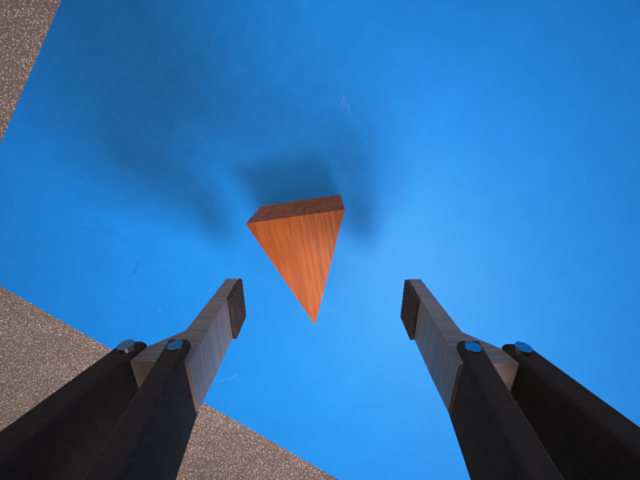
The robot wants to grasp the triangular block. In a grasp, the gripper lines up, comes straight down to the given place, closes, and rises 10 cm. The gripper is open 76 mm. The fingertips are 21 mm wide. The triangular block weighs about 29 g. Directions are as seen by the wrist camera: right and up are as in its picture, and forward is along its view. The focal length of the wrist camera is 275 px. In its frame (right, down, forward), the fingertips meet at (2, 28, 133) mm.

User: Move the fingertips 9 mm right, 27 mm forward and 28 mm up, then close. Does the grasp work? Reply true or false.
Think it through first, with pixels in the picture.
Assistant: Open fingertips: (272, 239) and (403, 239)
Their height above the table: 7 mm
Way in: a finger hits the triangular block at (260, 245).
Answer: false

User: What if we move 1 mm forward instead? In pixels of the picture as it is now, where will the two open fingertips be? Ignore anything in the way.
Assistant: (244, 297) and (401, 298)

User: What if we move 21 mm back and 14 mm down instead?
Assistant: (230, 342) and (417, 343)

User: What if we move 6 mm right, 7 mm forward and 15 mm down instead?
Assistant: (260, 323) and (409, 324)
